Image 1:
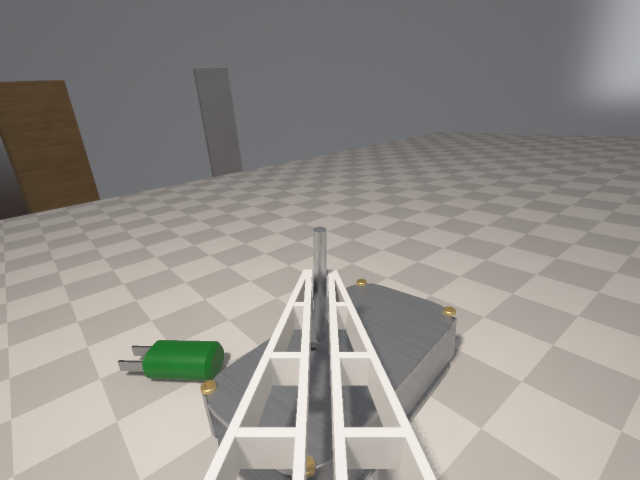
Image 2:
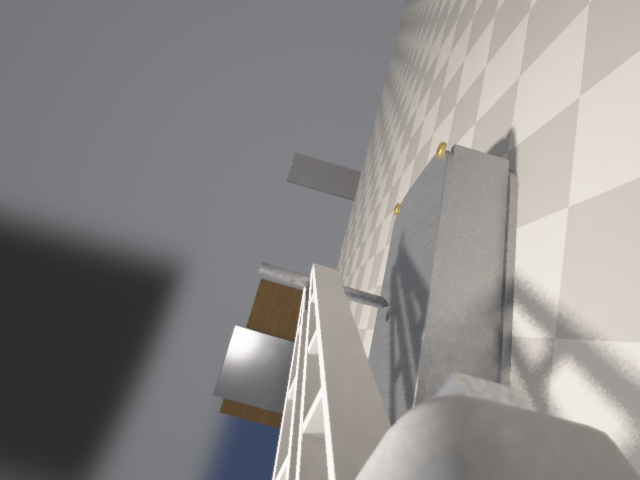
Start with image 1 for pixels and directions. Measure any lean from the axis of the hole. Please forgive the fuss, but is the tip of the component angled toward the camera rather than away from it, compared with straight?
No
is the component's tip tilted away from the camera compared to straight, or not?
yes
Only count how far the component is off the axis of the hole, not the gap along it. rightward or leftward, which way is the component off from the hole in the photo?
rightward
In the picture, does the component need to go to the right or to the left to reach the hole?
It needs to go to the left.
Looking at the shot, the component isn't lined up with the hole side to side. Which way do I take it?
Left
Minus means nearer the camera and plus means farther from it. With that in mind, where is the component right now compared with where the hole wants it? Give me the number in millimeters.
+1 mm
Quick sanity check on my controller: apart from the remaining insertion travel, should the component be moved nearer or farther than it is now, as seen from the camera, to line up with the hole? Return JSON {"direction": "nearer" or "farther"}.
{"direction": "nearer"}
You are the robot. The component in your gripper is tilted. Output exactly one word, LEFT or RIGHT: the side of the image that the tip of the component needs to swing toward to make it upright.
RIGHT
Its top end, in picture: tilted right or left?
right
